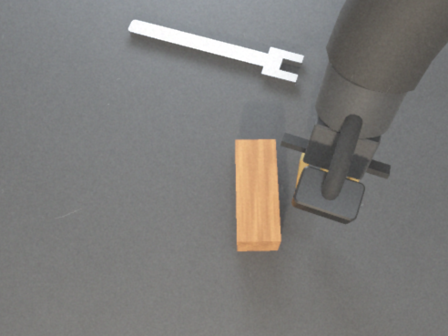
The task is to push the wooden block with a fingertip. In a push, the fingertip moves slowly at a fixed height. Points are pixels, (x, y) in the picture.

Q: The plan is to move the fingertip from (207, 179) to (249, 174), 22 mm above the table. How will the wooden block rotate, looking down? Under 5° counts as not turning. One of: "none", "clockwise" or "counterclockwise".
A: clockwise
